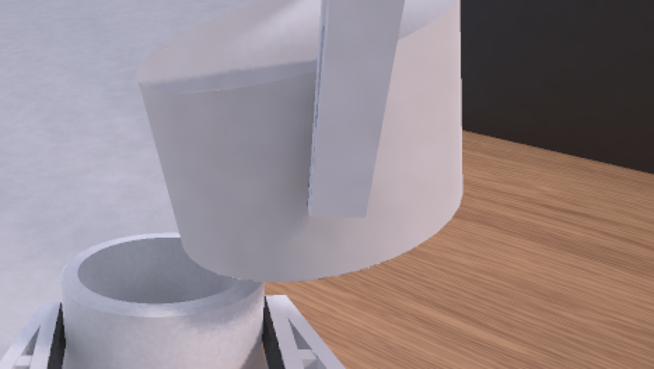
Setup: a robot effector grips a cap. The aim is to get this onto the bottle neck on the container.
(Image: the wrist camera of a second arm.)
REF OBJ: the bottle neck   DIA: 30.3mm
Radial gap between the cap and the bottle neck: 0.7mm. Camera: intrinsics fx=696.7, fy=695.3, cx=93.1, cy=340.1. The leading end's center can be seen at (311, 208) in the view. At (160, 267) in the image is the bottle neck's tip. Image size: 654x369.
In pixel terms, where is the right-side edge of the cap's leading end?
(458, 179)
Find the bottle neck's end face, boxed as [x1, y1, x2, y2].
[63, 233, 261, 310]
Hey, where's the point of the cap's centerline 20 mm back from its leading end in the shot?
(289, 57)
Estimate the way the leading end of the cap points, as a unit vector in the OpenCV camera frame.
[0.30, 0.78, 0.54]
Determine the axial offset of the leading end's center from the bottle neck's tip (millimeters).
9.8 mm
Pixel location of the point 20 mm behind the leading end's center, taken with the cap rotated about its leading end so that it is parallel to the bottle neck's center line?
(325, 46)
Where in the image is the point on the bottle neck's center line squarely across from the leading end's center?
(159, 203)
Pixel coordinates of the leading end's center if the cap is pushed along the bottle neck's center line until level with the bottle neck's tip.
(306, 276)
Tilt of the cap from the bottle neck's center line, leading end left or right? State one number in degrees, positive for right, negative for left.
+12
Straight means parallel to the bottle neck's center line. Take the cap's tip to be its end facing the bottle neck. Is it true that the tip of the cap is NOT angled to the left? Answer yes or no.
yes
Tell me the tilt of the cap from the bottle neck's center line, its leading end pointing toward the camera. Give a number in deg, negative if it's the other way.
-8
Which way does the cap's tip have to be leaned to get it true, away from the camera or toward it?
Toward
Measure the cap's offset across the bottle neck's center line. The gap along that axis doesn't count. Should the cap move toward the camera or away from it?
away
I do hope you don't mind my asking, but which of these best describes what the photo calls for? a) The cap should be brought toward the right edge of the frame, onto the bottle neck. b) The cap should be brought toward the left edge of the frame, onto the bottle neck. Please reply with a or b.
b
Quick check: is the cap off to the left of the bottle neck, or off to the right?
It's off to the right.
